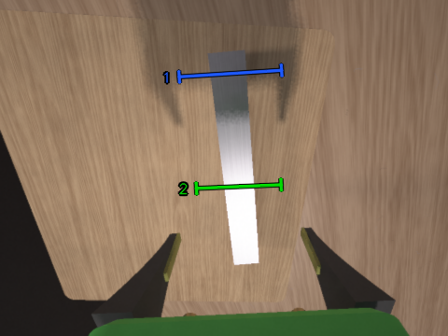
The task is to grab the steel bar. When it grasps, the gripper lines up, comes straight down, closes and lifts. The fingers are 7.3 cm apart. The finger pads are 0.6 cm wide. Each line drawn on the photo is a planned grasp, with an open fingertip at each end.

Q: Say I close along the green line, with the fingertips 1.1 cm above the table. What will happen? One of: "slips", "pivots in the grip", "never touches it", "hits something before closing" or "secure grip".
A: secure grip
